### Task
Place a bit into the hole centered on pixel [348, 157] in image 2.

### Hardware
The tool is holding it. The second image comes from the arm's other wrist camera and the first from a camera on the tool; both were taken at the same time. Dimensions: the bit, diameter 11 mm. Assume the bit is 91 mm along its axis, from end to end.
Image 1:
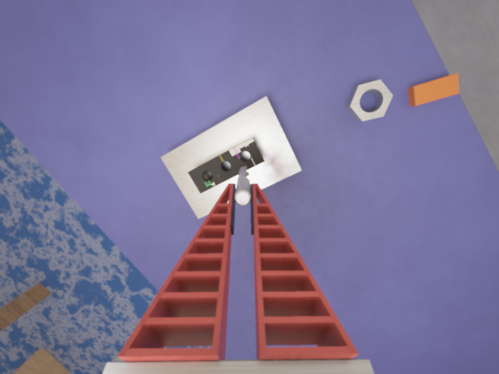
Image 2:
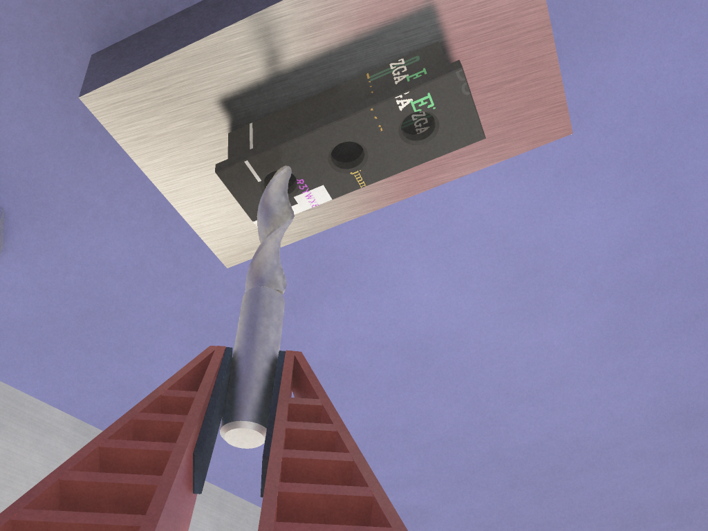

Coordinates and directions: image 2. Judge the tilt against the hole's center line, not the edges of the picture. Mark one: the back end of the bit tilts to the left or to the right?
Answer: left

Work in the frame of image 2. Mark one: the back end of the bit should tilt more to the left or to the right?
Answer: right

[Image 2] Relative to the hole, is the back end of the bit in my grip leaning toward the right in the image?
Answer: No

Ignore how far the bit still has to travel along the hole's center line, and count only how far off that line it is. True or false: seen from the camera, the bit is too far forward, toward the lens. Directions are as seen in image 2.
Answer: True

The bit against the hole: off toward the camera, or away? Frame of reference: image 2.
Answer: toward the camera

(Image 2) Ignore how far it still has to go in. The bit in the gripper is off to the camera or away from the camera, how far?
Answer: To the camera, 4.7 mm.

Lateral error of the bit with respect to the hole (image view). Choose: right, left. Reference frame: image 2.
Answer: Left

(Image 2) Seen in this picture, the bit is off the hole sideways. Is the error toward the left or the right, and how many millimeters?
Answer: Toward the left, 22.2 mm

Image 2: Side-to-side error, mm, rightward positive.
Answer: -22.2 mm
